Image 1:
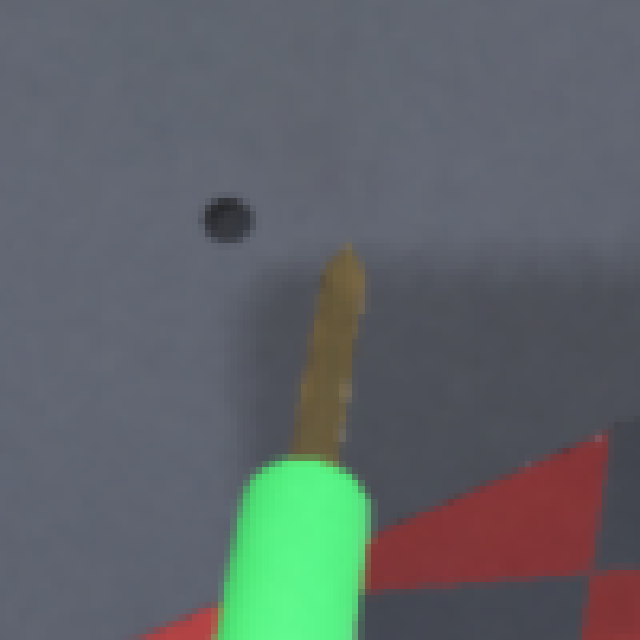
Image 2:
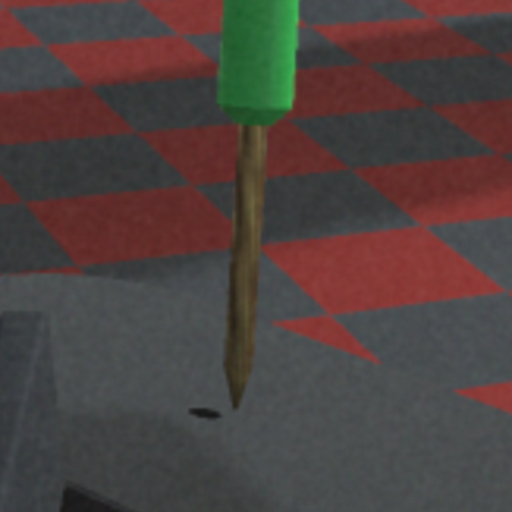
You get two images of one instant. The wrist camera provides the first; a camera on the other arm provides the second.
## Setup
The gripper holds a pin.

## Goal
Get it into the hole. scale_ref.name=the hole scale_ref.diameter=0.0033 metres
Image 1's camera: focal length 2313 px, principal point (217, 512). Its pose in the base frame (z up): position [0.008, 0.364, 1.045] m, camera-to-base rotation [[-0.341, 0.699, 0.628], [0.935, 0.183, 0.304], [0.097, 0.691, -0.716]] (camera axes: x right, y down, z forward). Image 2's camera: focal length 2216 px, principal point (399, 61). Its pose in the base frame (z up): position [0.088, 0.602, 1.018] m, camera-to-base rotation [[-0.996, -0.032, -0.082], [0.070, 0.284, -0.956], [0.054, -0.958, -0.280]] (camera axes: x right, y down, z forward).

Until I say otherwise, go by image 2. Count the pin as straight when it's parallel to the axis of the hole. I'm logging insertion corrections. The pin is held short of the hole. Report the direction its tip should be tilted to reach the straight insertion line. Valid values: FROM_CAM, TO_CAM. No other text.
FROM_CAM
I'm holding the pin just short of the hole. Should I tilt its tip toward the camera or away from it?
Away from the camera.
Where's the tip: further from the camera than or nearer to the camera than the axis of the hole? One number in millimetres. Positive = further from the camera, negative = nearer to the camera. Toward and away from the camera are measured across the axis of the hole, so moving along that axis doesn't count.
-7.2
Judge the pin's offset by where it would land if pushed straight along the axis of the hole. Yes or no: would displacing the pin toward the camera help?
No
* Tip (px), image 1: (348, 244)
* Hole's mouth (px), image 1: (228, 221)
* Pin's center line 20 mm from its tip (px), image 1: (319, 424)
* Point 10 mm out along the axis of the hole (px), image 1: (228, 294)
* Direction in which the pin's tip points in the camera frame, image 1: [0.13, -0.60, 0.79]
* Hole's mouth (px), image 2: (204, 413)
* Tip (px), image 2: (235, 409)
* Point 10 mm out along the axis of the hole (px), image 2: (222, 312)
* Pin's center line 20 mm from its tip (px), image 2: (249, 194)
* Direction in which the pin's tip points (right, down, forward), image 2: [-0.06, 1.00, 0.03]
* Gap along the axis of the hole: 2.9 mm
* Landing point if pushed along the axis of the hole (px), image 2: (230, 440)
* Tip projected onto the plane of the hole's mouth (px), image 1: (346, 224)
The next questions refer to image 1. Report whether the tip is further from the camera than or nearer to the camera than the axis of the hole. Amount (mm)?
0.7 mm further
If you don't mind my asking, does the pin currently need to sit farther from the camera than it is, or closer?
closer
